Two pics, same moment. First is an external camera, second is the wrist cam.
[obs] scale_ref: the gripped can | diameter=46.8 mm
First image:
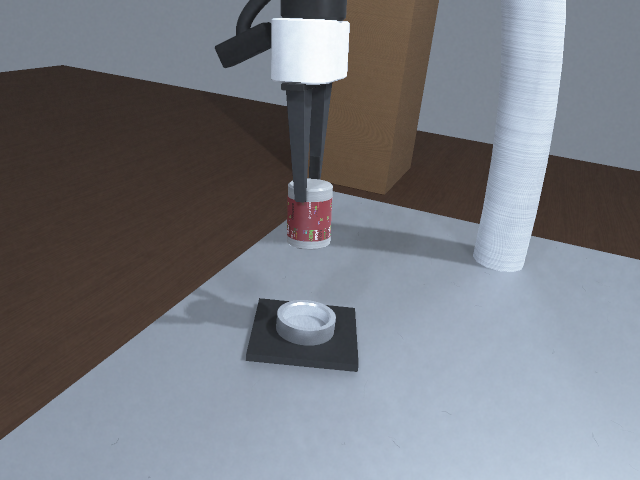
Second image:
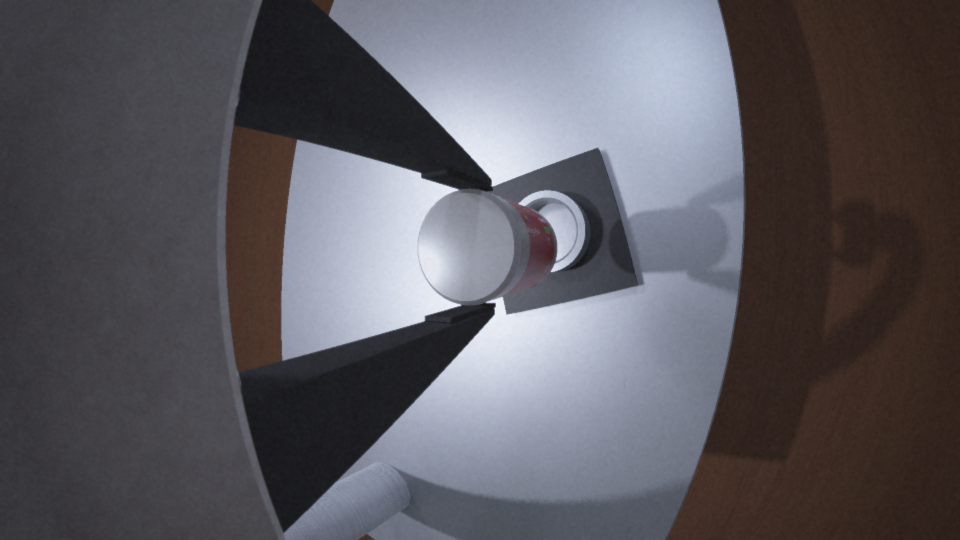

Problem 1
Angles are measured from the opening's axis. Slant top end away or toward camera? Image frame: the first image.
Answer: toward

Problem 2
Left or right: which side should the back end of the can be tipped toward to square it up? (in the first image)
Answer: Right

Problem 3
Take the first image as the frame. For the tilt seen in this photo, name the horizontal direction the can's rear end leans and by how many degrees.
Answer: Left, 4°

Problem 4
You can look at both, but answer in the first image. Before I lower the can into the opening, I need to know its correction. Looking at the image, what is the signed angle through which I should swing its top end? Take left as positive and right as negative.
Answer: -4°

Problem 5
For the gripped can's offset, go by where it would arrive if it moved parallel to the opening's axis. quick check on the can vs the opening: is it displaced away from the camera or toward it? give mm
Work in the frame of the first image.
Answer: away from the camera, 20.1 mm

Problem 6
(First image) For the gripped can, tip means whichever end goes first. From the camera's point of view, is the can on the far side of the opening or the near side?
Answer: The far side

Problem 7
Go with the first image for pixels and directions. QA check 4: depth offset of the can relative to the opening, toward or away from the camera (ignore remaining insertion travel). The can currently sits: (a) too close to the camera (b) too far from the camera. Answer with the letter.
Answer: b

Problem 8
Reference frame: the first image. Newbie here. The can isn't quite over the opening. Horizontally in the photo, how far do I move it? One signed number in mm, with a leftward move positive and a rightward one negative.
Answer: -6.5 mm
